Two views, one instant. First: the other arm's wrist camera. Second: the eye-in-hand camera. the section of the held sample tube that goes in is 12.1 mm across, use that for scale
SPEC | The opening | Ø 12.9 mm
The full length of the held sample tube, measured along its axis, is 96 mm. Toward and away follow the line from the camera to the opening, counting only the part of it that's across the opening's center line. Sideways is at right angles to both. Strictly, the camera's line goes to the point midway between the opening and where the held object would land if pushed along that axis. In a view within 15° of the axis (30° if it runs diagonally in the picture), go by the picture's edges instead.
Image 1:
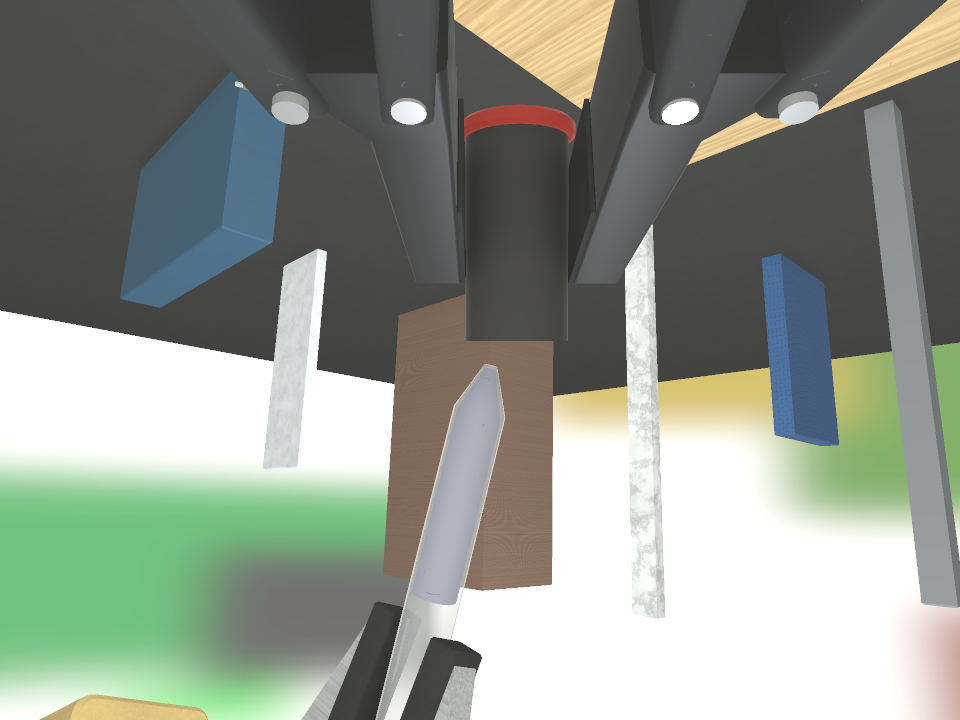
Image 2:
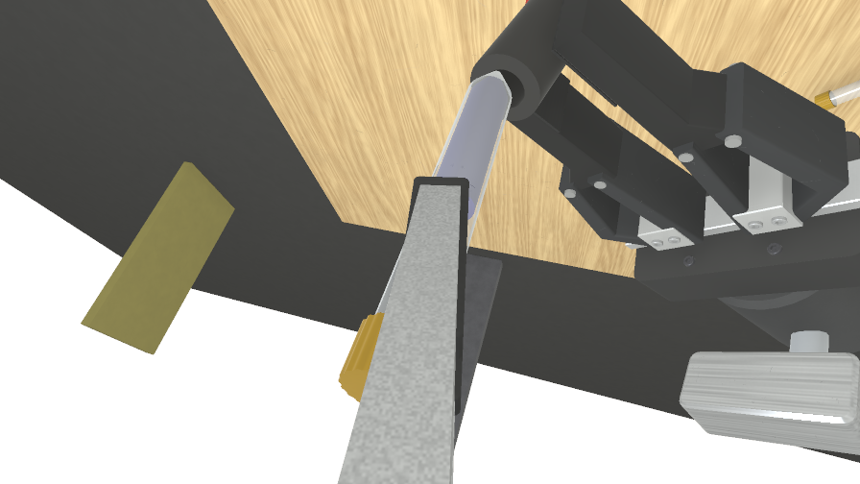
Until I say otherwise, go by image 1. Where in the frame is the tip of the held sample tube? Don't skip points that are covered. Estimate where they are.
(490, 365)

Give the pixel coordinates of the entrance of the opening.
(516, 341)

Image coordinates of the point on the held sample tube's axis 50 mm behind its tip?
(437, 582)

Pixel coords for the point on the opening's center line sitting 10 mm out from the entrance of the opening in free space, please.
(516, 386)

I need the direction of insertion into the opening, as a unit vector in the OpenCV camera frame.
[0.00, -1.00, -0.03]

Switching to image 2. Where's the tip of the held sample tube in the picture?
(496, 75)

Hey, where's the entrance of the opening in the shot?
(504, 89)

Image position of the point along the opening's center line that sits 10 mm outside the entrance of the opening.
(489, 108)

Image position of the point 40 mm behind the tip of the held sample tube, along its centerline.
(464, 166)

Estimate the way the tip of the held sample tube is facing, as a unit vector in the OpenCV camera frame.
[0.27, -0.73, 0.64]

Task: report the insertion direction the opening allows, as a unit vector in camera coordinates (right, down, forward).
[0.49, -0.71, 0.50]

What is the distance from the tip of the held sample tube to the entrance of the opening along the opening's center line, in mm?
5.6 mm

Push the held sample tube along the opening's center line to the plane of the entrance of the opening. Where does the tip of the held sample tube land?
(504, 65)

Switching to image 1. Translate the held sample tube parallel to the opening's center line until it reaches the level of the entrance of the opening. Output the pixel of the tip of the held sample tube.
(490, 341)

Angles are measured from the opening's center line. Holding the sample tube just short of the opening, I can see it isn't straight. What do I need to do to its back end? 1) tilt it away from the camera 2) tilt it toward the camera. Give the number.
1

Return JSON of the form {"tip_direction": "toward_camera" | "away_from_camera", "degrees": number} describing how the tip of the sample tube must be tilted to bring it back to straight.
{"tip_direction": "toward_camera", "degrees": 7}

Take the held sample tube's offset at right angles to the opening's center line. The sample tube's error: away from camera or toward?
Away from the camera.

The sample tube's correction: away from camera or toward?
Toward the camera.

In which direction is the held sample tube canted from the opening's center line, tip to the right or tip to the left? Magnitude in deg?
Right, 14°

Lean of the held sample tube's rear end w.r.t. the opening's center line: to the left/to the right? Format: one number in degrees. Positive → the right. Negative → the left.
-14
